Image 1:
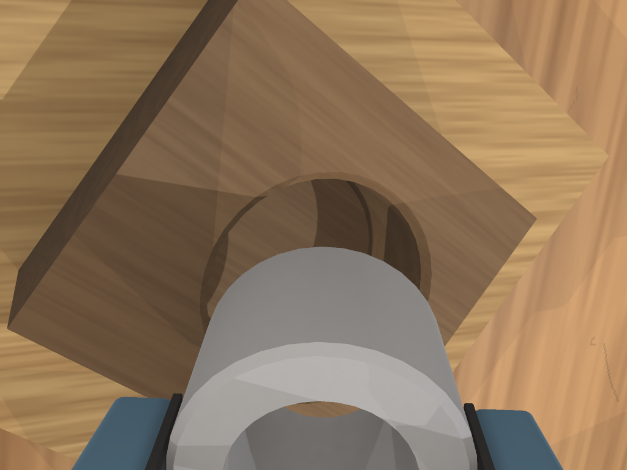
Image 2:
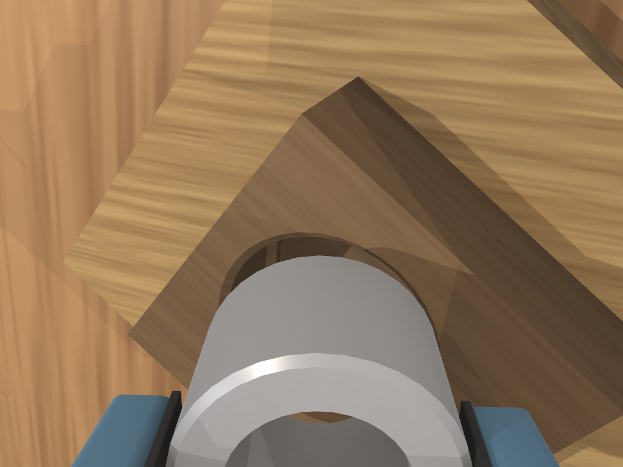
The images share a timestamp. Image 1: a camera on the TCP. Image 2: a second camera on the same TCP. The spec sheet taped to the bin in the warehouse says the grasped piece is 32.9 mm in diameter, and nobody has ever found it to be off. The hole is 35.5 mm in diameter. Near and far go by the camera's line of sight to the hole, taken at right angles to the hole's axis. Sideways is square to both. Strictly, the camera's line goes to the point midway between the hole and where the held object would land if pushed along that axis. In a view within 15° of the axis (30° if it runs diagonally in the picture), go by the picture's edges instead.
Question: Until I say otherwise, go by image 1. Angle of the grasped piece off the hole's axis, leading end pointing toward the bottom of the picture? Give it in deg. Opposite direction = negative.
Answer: -4.6

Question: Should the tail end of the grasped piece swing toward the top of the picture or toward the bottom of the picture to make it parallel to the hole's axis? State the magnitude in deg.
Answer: 4.6° up

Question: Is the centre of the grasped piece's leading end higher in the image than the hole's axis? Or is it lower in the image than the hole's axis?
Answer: Lower

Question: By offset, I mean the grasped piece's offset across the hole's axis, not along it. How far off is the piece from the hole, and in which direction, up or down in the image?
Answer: 4.7 mm down

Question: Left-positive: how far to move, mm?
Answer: -4.1 mm

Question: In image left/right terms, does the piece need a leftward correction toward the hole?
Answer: No

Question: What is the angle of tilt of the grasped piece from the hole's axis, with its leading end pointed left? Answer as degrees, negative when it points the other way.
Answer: -20.7

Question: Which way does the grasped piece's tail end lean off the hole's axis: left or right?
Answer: Left

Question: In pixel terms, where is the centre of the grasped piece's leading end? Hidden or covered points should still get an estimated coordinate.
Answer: (323, 355)

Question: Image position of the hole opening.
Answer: (322, 292)

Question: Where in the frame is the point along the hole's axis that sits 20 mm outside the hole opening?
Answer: (376, 346)

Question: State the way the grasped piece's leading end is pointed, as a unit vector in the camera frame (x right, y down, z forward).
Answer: [0.02, -0.36, 0.93]

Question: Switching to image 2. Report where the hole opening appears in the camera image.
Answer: (322, 340)

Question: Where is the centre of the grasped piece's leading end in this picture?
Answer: (320, 362)

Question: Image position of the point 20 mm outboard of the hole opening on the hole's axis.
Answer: (269, 419)

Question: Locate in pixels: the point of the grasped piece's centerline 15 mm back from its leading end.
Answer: (319, 429)

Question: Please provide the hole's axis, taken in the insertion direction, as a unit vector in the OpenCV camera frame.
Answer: [0.37, -0.40, 0.84]

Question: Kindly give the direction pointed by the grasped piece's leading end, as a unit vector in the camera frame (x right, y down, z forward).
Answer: [0.02, -0.36, 0.93]

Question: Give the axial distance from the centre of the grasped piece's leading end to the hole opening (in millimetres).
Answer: 11.4

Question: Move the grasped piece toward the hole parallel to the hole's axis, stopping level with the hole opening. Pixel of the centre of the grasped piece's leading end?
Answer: (347, 321)

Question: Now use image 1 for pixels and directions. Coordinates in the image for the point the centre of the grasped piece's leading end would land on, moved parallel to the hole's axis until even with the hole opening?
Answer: (297, 324)
